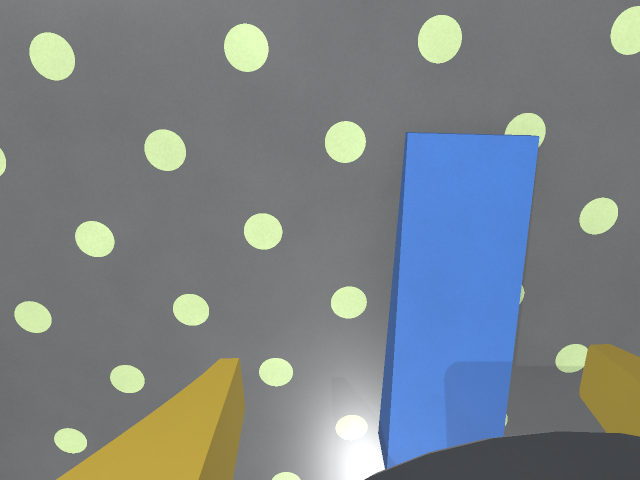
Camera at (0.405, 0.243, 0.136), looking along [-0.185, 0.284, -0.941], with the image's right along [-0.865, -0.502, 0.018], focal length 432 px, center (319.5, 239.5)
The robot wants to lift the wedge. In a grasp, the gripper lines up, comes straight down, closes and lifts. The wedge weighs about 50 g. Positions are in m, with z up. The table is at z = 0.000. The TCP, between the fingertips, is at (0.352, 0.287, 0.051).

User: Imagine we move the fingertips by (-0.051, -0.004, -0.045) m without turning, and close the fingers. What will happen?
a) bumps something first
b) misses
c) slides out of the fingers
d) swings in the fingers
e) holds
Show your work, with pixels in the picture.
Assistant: Open fingertips: (396, 350) and (624, 341)
Their height above the table: 0.006 m
Way in: a finger hits the wedge at (392, 380).
Answer: a

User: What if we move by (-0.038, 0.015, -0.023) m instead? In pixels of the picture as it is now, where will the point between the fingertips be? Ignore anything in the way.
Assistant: (469, 414)

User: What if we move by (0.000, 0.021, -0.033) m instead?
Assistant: (354, 357)

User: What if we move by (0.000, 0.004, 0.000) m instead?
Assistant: (404, 387)

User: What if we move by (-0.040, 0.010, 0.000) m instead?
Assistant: (519, 467)

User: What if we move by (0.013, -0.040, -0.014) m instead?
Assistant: (449, 189)

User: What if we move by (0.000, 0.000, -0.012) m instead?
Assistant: (403, 348)

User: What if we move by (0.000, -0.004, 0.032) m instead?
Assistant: (470, 478)
